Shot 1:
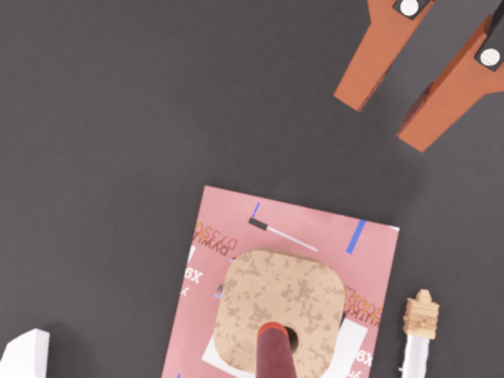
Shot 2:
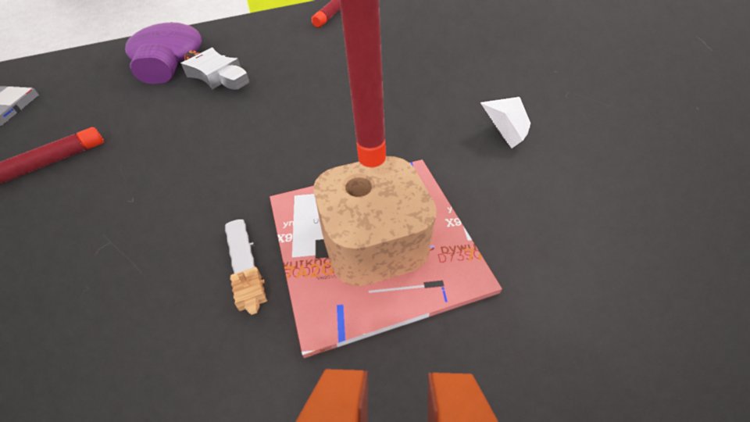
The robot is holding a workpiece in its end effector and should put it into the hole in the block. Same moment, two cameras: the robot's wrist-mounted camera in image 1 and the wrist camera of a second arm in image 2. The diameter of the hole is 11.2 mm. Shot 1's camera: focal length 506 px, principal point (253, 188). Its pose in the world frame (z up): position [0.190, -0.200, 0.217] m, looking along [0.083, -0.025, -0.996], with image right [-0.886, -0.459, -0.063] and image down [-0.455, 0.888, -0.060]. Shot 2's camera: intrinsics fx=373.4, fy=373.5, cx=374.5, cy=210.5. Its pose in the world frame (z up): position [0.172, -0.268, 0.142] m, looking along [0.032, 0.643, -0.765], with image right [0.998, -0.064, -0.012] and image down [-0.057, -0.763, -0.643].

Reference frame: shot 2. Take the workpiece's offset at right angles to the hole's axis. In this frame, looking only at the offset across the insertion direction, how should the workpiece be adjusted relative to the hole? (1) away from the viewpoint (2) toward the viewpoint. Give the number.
1

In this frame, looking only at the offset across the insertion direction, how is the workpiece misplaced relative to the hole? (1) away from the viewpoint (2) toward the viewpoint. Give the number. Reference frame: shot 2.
2

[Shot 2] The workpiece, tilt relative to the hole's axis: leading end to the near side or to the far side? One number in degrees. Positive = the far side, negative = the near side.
1

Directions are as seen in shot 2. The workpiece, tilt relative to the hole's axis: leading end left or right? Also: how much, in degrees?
right, 2 degrees

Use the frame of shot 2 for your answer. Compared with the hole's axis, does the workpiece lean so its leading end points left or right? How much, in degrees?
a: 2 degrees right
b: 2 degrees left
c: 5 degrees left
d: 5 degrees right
a
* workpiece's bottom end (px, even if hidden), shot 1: (272, 336)
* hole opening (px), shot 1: (283, 342)
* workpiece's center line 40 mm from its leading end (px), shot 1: (275, 374)
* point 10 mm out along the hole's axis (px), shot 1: (283, 349)
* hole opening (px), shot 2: (358, 185)
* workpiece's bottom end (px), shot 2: (372, 159)
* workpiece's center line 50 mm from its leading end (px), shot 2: (361, 23)
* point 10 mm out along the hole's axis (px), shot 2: (357, 167)
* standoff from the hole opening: 17 mm
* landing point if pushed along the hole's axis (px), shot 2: (373, 190)
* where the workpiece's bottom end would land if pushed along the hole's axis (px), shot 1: (273, 325)
